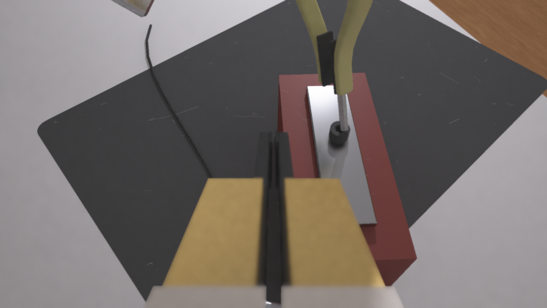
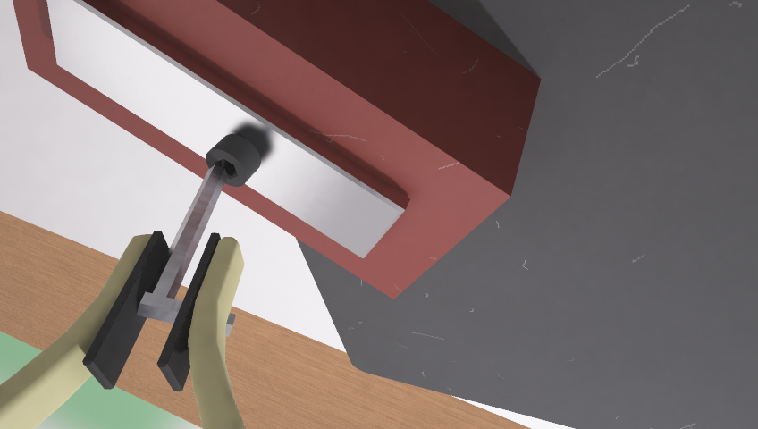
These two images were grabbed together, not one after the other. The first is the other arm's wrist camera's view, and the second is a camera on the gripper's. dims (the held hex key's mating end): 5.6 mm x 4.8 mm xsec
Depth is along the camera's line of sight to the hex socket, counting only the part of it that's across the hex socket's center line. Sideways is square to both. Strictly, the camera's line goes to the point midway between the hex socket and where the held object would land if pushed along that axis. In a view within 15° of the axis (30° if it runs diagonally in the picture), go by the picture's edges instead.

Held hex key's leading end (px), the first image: x=344, y=129
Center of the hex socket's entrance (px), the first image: x=340, y=128
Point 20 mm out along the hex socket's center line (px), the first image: x=345, y=107
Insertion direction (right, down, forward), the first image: [-0.01, 0.58, 0.81]
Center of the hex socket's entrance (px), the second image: x=226, y=168
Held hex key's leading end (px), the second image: x=218, y=172
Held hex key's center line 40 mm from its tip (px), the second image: x=166, y=284
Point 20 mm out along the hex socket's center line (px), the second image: x=179, y=215
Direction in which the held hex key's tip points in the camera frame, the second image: [0.02, -0.67, 0.74]
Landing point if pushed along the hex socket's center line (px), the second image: x=220, y=170
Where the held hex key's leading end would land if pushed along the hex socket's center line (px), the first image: x=344, y=130

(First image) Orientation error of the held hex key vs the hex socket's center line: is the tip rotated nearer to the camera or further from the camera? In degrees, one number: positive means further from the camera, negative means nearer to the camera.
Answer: -13

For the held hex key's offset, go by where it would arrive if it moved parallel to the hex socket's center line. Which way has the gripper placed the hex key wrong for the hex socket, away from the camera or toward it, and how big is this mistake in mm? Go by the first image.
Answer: Toward the camera, 0.6 mm.

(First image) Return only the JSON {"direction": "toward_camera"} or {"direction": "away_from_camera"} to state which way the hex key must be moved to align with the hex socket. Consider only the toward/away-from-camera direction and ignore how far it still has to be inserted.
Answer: {"direction": "away_from_camera"}

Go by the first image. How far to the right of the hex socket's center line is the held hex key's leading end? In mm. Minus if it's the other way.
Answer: 2.6

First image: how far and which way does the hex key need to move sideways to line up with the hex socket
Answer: 2.6 mm left

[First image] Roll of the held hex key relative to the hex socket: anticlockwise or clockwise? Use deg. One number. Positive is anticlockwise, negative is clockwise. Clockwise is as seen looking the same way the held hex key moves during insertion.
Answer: 3

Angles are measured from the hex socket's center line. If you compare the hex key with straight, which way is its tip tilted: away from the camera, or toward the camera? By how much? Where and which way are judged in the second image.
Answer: Away from the camera, 15 degrees

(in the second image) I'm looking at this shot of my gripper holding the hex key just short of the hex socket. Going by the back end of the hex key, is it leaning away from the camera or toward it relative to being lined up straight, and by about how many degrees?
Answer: Toward the camera, 15°
